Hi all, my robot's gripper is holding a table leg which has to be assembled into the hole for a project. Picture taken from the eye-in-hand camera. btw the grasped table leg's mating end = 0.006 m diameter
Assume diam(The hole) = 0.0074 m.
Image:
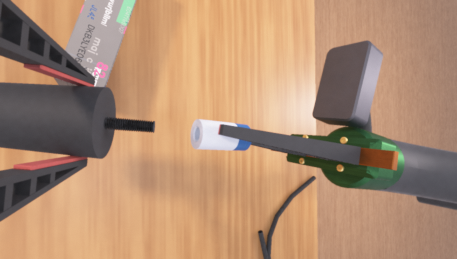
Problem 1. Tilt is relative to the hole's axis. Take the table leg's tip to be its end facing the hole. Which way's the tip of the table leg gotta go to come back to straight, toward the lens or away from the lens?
Away
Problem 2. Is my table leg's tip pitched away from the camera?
No.
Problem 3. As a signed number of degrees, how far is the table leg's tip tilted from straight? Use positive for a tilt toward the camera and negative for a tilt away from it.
+20°
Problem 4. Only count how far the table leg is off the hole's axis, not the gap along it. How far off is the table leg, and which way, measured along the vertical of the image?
1.9 mm toward the top
